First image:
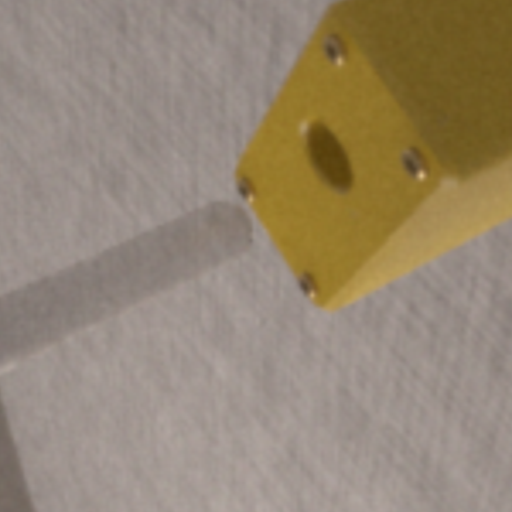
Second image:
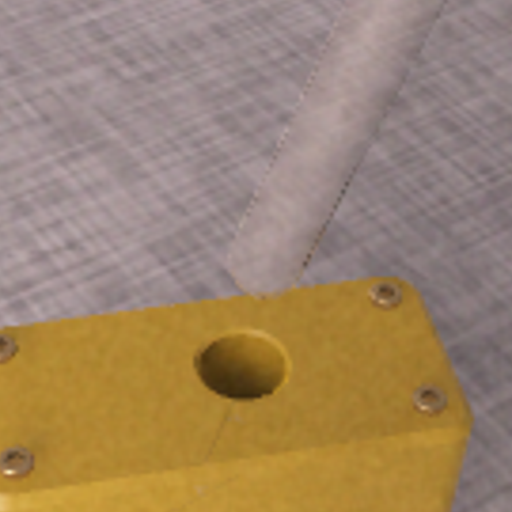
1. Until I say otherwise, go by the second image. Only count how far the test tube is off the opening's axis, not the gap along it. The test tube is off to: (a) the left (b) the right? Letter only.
b
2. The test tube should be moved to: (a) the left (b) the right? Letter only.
a
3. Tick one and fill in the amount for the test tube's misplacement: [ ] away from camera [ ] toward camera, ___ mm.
Toward camera, 3.0 mm
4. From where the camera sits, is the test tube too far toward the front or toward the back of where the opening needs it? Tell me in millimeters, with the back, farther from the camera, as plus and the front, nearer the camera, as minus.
-3.0 mm
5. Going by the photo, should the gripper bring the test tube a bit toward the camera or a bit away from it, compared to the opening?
A bit away from the camera, 3.0 mm.
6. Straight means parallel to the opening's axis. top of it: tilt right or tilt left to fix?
left
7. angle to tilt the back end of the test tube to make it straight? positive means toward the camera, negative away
+3°
